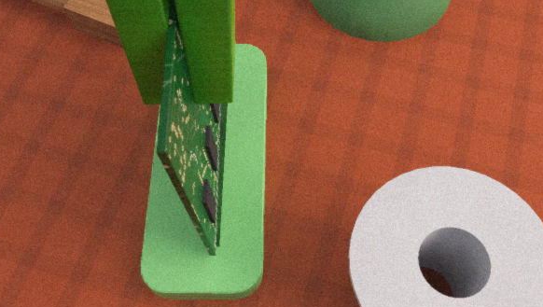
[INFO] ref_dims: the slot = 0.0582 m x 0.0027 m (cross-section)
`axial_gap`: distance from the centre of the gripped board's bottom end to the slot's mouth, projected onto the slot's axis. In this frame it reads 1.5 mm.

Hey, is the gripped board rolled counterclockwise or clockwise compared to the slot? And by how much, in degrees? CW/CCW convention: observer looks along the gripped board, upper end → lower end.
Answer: 1° counterclockwise
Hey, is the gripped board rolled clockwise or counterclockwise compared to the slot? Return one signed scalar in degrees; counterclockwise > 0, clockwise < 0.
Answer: 1
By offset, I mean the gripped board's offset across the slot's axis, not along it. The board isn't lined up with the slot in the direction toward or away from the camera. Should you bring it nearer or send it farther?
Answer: Farther
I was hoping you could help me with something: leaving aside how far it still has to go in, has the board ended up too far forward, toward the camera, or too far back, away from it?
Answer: forward
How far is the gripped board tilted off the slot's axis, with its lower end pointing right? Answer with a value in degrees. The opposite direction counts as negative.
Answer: 2
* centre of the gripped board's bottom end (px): x=216, y=155
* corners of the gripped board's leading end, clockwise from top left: x=216, y=72, x=222, y=72, x=216, y=252, x=209, y=252
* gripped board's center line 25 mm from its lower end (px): x=202, y=110
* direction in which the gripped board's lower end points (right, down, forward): [0.03, 0.47, 0.88]
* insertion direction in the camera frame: [0.00, 0.47, 0.88]
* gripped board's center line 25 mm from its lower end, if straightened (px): x=205, y=109
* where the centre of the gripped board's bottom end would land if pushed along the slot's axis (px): x=217, y=157
